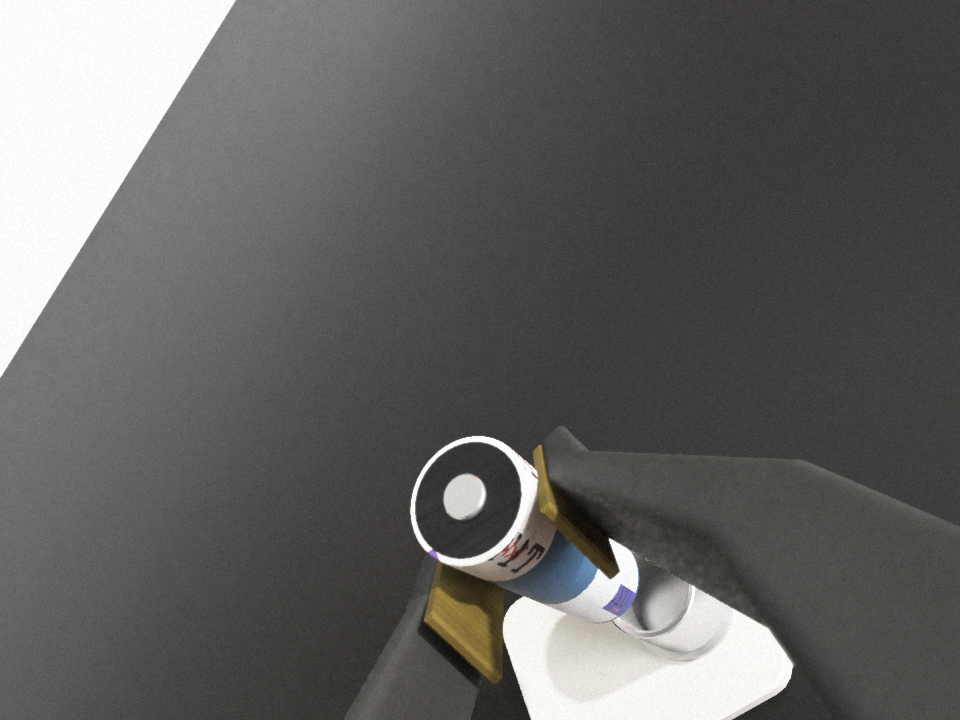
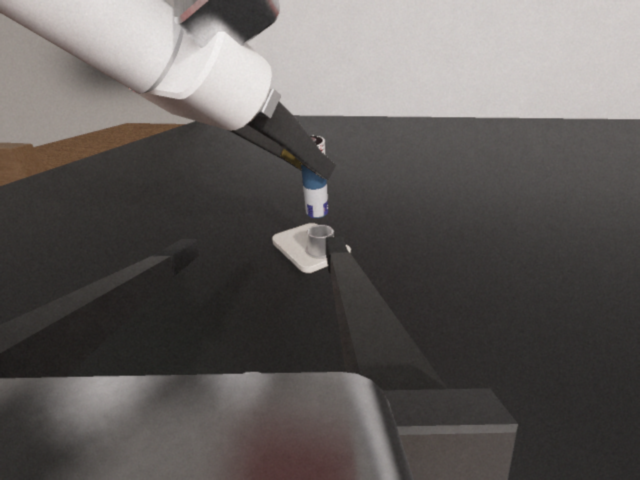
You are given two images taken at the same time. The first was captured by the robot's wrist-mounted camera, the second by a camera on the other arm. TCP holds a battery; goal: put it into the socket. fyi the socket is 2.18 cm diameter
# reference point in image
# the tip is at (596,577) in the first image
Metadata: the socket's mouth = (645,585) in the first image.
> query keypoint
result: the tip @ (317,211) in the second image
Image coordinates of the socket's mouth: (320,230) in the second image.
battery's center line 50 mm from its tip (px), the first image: (515,527)
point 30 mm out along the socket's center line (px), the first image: (589,555)
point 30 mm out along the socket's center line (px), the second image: (319,202)
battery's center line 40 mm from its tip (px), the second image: (314,174)
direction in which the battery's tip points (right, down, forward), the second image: [0.07, 0.74, 0.67]
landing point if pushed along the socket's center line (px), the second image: (317,229)
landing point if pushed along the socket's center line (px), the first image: (630,594)
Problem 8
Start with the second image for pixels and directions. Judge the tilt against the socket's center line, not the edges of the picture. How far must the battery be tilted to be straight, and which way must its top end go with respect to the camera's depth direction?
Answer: 11.0 degrees, top end away from the camera
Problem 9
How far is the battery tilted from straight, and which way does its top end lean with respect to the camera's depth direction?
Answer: 11.0 degrees, top end toward the camera
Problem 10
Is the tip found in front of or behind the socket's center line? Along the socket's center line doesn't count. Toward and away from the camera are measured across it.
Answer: behind
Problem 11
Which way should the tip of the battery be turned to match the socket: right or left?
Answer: Left
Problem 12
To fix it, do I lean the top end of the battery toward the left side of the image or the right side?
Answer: Right side
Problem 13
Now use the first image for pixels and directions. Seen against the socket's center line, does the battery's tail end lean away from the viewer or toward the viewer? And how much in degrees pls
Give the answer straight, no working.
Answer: toward, 11.1°
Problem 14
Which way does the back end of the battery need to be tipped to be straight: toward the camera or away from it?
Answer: The back end needs to be tipped away from the camera.
